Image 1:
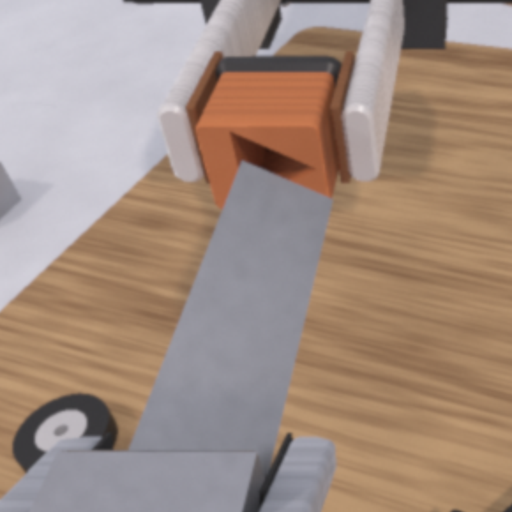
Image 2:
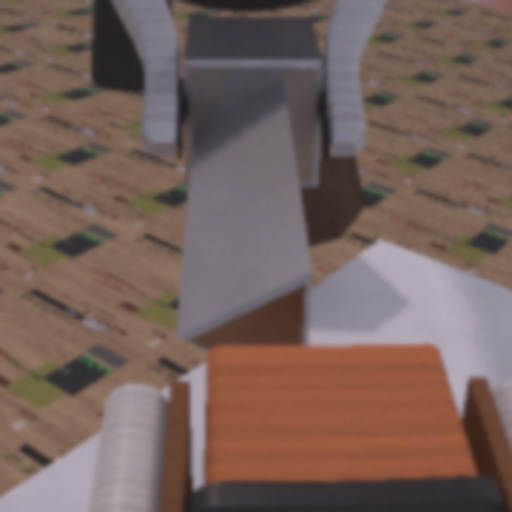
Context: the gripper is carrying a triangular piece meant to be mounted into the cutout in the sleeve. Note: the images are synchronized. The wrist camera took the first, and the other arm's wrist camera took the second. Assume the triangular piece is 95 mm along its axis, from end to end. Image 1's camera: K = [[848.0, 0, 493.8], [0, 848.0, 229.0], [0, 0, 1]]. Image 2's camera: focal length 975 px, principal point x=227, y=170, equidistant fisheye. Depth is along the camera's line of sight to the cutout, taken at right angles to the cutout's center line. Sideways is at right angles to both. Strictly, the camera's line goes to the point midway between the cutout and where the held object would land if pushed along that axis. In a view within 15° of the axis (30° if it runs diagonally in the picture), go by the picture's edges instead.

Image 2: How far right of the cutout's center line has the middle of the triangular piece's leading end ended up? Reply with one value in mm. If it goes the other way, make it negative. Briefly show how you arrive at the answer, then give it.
Leading end at x=264, y=340, cutout at x=320, y=422
Gap along the axis ≈ 12.4 mm
Pushed straight in, it lands at x=268, y=406
Its miss has a component of 49.9 px left
Scale that way ≈ 9.23 px/mm
Offset = 49.9 / 9.23 = 5.4 mm
So: -5.4

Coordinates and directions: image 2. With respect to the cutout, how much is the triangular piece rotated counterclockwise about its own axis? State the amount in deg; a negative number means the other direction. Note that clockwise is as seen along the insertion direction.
0

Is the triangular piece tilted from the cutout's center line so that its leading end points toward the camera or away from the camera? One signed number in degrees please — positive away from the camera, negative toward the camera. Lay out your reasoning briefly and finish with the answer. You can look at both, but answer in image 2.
Leading end at x=264, y=340
50 mm back along its center line: x=254, y=163
If it were straight, that would be at x=254, y=163
The difference has a component of 0.6 px away from the camera
At about 5.56 px/mm, that's 0.6 / 5.56 = 0.1 mm
Its rear end leans asin(0.1 / 50) = 0° that way
So: 0
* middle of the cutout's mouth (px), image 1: x=264, y=169
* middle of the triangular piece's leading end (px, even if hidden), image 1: x=279, y=197
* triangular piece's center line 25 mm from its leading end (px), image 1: x=250, y=287
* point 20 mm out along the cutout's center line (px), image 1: x=242, y=232
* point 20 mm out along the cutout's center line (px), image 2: x=307, y=321
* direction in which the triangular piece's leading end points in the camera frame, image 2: [0.00, 0.42, -0.91]
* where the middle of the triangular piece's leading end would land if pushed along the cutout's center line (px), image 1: x=290, y=159
